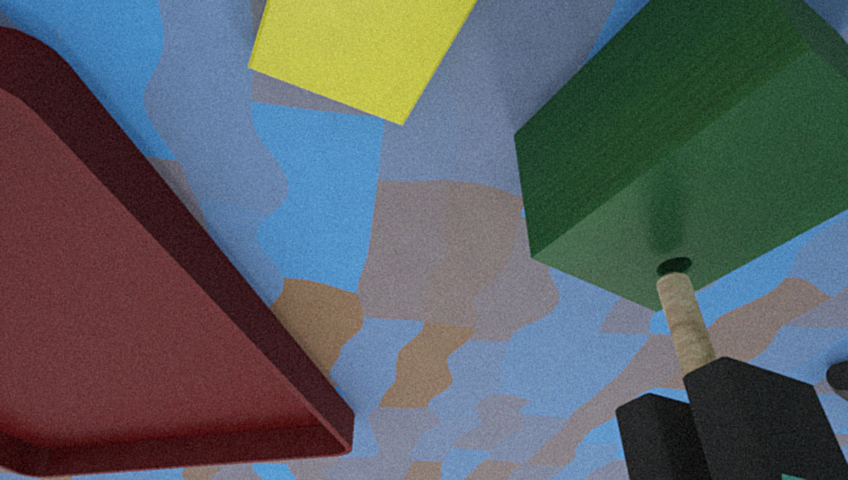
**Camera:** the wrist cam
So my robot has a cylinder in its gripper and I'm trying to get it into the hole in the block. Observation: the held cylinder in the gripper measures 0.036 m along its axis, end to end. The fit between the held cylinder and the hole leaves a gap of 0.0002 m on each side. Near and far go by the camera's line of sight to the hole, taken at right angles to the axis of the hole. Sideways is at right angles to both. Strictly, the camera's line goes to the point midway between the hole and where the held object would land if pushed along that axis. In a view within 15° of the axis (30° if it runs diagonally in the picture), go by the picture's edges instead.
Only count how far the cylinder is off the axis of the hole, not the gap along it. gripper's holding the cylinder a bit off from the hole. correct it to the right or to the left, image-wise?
to the right

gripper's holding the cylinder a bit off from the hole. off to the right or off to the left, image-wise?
to the left

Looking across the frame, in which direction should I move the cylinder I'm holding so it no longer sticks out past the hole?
To the right.

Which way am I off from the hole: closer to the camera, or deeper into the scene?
Closer to the camera.

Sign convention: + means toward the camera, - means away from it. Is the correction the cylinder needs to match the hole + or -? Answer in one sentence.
The correction is -.
